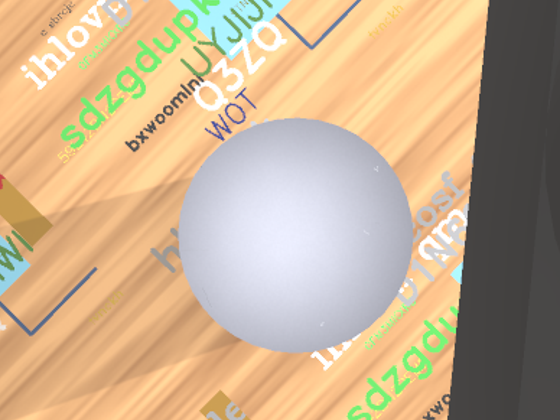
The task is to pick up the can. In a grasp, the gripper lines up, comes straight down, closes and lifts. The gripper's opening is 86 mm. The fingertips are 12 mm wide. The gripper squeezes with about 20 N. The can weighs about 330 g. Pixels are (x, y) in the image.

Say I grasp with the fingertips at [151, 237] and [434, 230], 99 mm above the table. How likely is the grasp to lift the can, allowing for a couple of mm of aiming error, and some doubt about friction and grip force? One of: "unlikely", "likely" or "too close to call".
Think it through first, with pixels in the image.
Way in: clear.
The fingers overlap it by 23 mm from their tips.
Width at the pads: 65 mm
Once gripped, the pads press on it head-on.
Weight: about 330 g
Center of mass: [292, 235], 1 mm horizontally from the middle of where it's gripped
The pads can hold that.
Answer: likely
